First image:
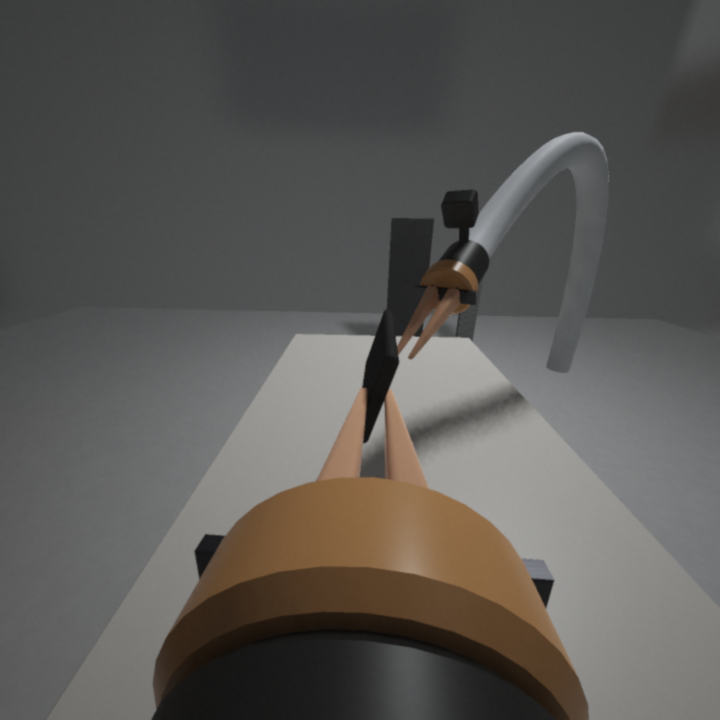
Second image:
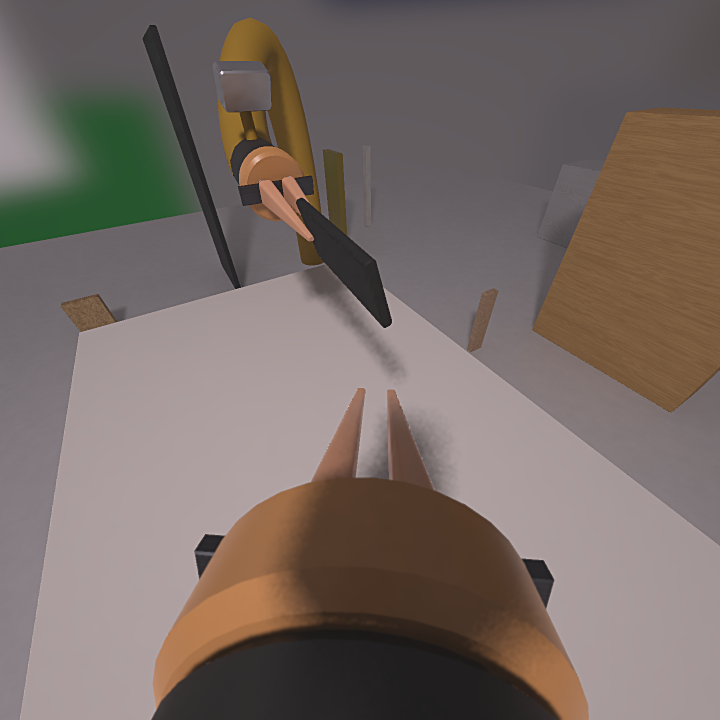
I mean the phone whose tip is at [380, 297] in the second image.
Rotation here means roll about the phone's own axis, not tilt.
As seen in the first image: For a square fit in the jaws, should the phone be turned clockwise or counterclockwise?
counterclockwise
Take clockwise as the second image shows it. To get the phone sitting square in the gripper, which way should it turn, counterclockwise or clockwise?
clockwise
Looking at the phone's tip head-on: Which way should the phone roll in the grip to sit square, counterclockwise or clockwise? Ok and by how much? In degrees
clockwise, 17°
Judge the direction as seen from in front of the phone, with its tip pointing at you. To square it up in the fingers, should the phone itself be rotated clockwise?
yes
